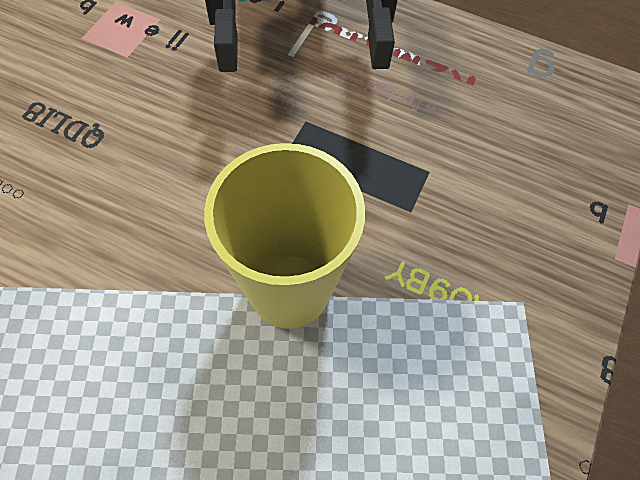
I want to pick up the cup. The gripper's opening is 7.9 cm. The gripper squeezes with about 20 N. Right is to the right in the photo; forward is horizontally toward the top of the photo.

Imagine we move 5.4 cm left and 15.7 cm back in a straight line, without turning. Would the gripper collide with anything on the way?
Yes
